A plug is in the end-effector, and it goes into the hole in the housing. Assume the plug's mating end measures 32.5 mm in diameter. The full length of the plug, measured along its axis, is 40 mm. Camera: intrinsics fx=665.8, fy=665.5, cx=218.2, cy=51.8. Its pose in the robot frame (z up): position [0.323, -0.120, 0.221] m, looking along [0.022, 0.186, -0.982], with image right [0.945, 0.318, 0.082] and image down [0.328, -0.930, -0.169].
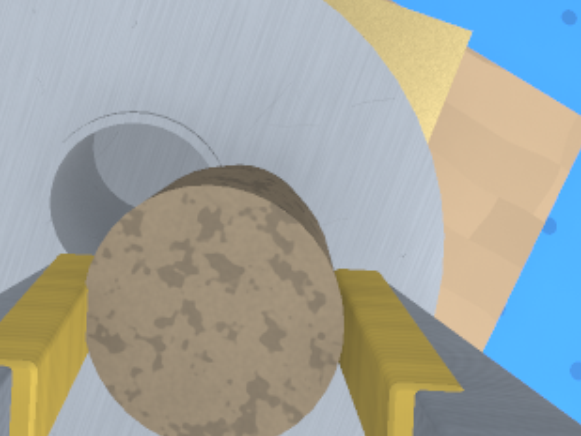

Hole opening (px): (134, 206)
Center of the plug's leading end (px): (240, 233)
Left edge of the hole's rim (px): (50, 191)
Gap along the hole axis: 2.4 mm
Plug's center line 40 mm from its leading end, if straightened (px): (244, 357)
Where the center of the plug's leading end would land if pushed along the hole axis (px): (240, 228)
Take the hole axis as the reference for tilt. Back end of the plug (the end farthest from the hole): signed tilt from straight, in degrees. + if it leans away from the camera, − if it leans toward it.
-6°
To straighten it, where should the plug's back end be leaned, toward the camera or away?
It should be leaned away from the camera.
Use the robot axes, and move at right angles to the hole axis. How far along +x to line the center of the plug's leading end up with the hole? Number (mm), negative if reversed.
-20.7
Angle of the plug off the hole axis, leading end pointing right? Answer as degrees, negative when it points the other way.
+8
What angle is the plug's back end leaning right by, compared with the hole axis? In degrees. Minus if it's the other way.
-8
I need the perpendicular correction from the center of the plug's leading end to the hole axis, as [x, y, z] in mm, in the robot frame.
[-20.7, -2.5, -0.8]
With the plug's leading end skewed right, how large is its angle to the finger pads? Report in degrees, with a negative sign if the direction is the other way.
+7
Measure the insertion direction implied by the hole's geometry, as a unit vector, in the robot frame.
[0.00, 0.31, -0.95]
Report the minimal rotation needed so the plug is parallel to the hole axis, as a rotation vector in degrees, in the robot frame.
[5, 8, 3]
